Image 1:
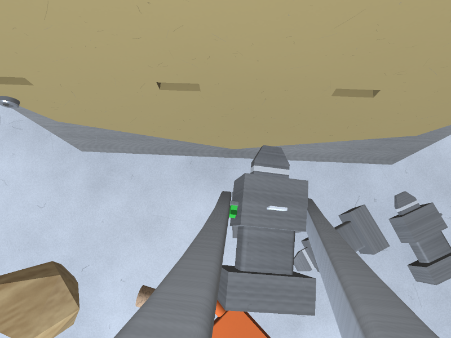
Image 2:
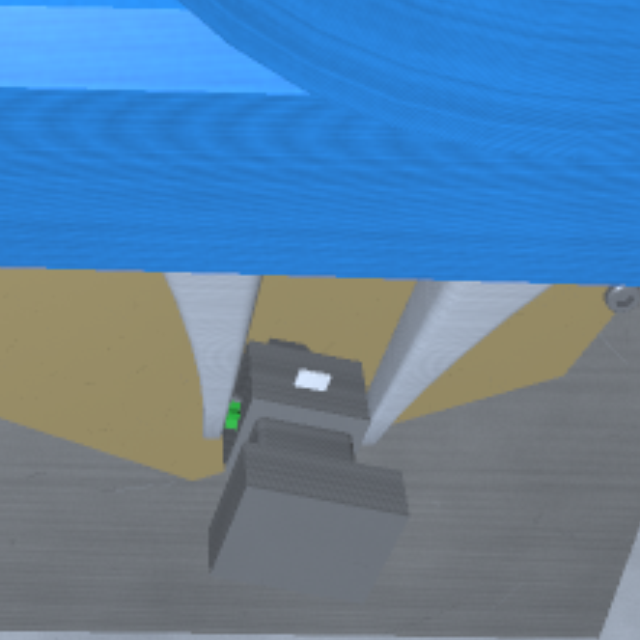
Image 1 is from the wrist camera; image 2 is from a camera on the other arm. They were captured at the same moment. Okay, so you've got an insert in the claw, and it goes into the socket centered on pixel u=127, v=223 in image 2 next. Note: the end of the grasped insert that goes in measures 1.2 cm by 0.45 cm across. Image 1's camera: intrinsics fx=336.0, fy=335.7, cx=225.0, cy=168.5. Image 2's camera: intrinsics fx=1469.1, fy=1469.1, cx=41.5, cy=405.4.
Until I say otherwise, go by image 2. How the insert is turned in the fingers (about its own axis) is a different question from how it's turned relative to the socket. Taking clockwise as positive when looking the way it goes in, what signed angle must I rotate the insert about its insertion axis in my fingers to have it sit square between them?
-12°

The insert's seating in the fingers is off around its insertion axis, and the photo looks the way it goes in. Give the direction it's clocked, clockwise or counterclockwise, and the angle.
clockwise, 12°

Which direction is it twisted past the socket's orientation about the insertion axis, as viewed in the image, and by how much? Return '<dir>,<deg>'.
clockwise,11

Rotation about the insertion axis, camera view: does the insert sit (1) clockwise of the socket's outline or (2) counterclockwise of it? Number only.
1

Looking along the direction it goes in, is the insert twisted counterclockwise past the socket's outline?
No.

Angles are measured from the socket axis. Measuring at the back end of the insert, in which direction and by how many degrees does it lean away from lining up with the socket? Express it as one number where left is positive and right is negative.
+3°

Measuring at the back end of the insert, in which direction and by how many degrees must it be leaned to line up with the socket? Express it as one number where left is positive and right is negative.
-3°

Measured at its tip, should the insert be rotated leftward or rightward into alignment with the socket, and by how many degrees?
Leftward, 3°

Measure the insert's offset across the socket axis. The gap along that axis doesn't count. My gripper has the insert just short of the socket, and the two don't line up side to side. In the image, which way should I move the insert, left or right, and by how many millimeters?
Left, 26.0 mm

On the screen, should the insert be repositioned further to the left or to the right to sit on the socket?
It should be repositioned further to the left.

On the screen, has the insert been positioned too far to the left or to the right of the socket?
It has been positioned too far to the right.

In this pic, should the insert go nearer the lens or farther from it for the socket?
Nearer
